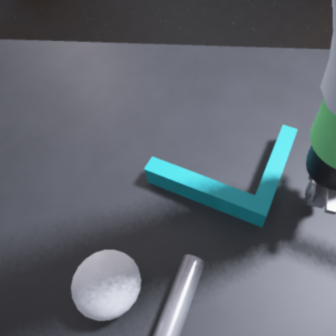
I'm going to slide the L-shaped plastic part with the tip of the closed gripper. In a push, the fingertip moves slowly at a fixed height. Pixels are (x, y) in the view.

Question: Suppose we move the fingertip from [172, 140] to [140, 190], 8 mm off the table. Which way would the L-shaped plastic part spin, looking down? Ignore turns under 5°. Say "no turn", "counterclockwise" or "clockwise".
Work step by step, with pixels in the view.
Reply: In the view, it goes mostly down.
The center of mass is at [236, 180].
The push's line passes left of the center of mass.
Pushing down, left of the center of mass, turns it counterclockwise.
Answer: counterclockwise
